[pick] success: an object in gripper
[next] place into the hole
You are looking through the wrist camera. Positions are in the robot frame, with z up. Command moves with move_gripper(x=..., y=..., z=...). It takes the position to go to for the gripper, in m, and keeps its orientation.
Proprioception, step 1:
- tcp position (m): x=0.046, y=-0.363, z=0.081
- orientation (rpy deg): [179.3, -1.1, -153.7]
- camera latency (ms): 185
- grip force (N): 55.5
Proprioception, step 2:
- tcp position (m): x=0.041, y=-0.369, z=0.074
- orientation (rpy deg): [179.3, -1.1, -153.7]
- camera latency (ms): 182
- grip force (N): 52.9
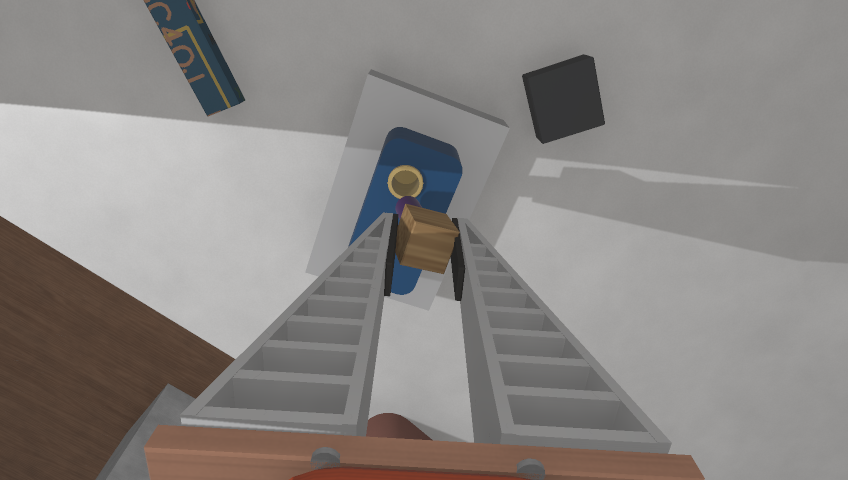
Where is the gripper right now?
x=0.041, y=-0.369, z=0.074

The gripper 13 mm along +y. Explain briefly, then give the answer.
Now at x=0.041, y=-0.369, z=0.074
Move by x=0.000, y=0.013, z=0.000
x: 0.041 + 0.000 = 0.041
y: -0.369 + 0.013 = -0.356
z: 0.074 + 0.000 = 0.074
=> move_gripper(x=0.041, y=-0.356, z=0.074)
